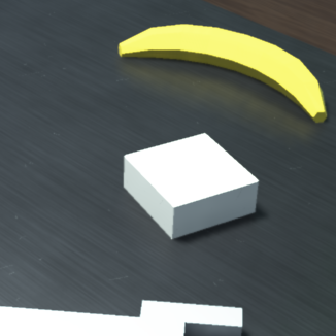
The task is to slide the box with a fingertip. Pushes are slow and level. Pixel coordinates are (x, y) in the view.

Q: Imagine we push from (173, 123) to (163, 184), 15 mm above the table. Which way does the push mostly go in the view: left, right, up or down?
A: down

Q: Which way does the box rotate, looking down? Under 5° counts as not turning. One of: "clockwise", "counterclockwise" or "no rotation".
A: counterclockwise
